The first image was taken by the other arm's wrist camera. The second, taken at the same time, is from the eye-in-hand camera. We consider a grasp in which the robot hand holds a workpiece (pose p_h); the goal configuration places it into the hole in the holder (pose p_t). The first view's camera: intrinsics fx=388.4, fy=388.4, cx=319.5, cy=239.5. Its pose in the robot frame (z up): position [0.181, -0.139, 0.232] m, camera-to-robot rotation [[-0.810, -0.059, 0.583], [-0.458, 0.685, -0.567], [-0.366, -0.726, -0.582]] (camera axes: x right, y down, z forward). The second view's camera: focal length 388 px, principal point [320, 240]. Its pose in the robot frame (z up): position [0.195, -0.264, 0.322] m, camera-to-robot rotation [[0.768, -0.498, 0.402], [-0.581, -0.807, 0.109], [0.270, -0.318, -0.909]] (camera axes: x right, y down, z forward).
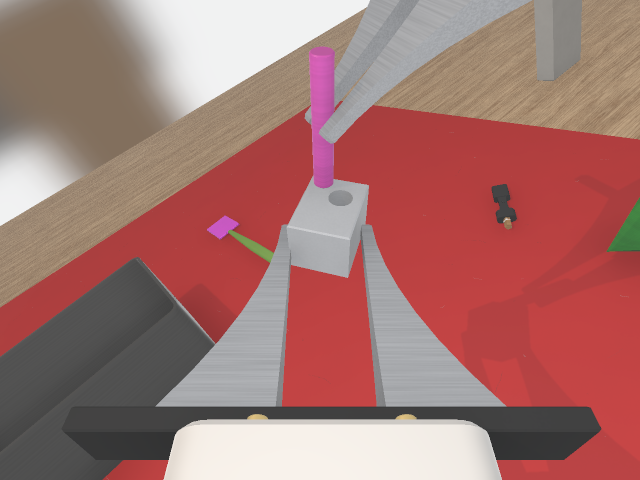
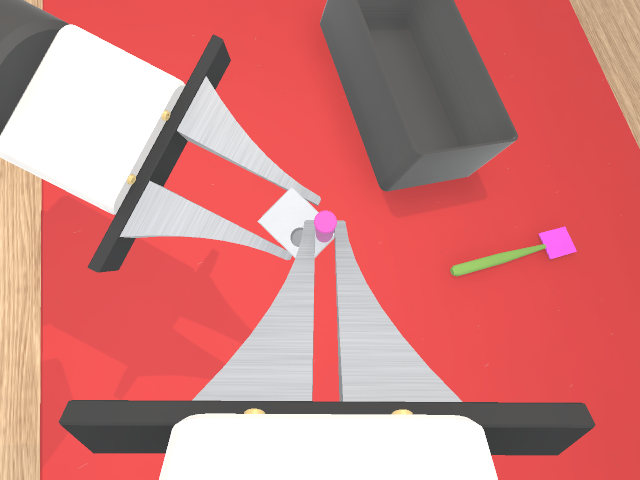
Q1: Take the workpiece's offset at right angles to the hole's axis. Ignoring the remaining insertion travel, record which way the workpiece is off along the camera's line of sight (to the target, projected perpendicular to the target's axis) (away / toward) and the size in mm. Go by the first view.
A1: Away, 9 mm
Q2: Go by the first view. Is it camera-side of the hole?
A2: No.
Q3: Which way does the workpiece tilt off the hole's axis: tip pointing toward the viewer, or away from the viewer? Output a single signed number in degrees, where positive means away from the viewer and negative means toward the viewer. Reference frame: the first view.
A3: 0
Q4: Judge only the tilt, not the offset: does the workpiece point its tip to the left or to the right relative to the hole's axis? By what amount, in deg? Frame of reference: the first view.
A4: 0 degrees
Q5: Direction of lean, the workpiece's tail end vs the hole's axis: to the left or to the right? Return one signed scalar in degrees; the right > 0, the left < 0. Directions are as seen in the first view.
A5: 0
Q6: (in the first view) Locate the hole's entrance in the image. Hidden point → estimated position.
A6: [340, 198]
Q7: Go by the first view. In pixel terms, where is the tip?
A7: [323, 182]
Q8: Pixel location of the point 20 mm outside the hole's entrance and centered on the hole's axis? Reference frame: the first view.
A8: [341, 153]
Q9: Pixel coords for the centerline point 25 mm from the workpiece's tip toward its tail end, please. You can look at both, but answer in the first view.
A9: [322, 125]
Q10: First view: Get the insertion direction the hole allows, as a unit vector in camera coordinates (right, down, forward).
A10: [0.02, 0.69, 0.73]
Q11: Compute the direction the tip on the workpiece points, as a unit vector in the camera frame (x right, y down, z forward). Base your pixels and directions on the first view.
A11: [0.02, 0.69, 0.73]
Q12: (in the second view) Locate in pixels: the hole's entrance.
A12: [300, 237]
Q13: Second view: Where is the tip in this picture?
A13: [324, 234]
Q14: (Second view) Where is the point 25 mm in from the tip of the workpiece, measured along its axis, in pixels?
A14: [324, 229]
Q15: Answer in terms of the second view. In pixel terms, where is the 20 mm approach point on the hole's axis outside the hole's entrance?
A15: [297, 233]
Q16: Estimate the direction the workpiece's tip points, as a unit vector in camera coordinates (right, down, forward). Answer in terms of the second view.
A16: [0.00, 0.07, 1.00]
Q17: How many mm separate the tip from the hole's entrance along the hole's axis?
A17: 0 mm
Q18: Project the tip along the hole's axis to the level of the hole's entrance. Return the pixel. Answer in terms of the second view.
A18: [324, 234]
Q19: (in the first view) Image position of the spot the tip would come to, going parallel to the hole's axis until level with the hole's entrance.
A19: [323, 182]
